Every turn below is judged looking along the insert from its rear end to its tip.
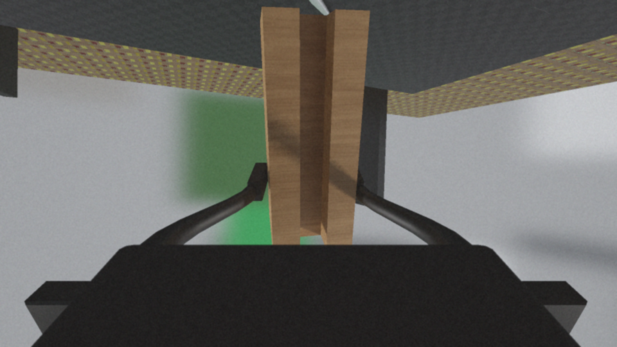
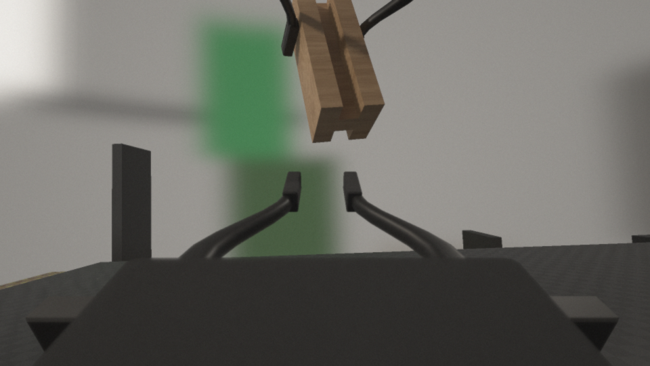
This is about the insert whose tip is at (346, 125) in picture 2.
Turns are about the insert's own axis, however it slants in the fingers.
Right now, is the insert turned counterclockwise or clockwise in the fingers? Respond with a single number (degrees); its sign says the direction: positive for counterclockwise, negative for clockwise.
-10
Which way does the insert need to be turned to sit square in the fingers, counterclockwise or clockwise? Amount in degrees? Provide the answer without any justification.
counterclockwise, 10 degrees
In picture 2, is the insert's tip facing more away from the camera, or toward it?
toward
